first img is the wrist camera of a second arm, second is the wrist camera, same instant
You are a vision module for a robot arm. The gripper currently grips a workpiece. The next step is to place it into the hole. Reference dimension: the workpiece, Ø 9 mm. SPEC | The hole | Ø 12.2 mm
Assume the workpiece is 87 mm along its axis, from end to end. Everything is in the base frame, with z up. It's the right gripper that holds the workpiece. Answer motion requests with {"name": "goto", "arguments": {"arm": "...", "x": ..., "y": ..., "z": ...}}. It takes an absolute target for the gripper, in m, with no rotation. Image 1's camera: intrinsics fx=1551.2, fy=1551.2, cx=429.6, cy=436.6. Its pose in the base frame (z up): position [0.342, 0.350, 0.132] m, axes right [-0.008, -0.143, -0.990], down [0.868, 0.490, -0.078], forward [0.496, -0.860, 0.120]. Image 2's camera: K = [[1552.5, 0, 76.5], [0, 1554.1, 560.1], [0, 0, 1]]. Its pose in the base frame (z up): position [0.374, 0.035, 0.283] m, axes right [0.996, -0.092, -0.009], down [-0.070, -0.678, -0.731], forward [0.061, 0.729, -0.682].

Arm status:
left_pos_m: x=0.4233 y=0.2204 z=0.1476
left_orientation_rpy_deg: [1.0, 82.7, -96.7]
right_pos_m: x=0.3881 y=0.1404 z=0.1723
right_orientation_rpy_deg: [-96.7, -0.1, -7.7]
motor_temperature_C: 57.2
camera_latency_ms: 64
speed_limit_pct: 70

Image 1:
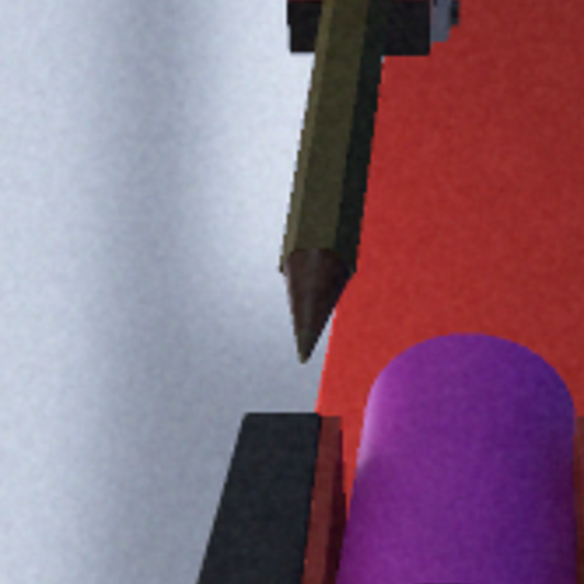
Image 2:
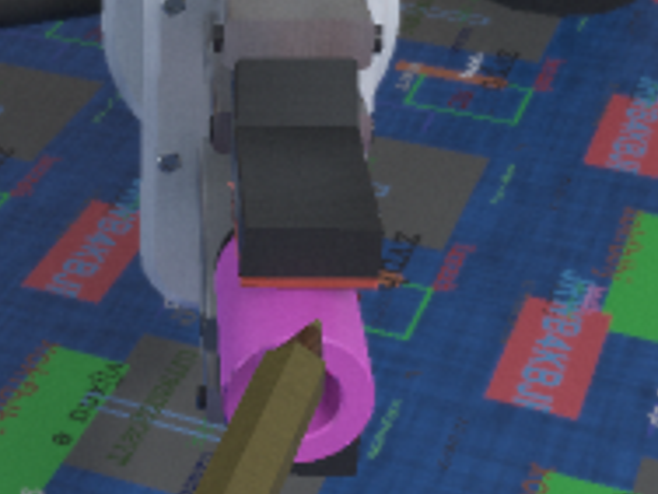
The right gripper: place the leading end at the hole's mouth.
{"name": "goto", "arguments": {"arm": "right", "x": 0.3890, "y": 0.1489, "z": 0.1527}}
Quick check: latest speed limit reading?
70%
